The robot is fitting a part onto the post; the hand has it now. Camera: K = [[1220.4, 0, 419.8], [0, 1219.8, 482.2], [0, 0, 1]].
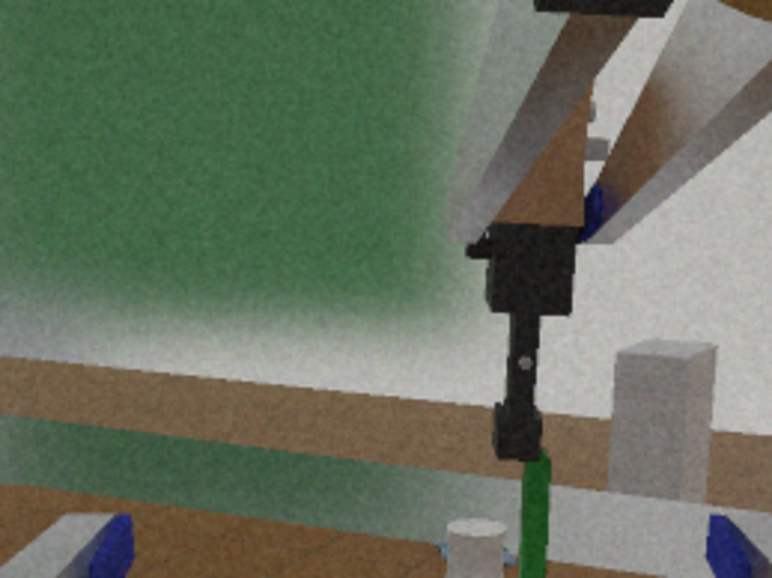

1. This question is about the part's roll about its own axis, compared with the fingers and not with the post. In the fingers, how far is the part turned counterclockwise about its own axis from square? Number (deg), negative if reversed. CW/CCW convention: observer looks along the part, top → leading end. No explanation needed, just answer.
-10

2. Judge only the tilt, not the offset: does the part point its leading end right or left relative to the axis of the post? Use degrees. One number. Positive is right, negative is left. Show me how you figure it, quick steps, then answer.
Leading end at [515, 452]
50 mm back along its center line: [532, 225]
If it were straight, that would be at [524, 224]
The difference has a component of 7.5 px right
At about 4.69 px/mm, that's 7.5 / 4.69 = 1.6 mm
Its top leans asin(1.6 / 50) = 2° that way, so its leading end points left
Answer: -2

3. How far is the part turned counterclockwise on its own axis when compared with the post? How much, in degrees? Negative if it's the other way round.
1
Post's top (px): [537, 452]
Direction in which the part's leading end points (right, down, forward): [-0.05, 0.96, 0.28]
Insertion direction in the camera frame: [-0.02, 0.97, 0.24]

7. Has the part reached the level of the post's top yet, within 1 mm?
Yes
